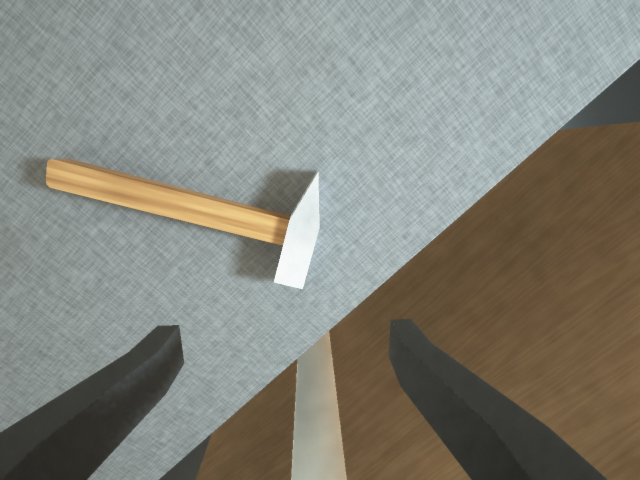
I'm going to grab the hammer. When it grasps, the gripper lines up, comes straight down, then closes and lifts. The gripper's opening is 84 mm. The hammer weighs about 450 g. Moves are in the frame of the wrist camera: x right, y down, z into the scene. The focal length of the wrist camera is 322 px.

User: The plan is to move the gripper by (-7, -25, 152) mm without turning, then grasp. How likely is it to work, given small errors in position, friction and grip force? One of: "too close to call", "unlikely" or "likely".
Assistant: likely
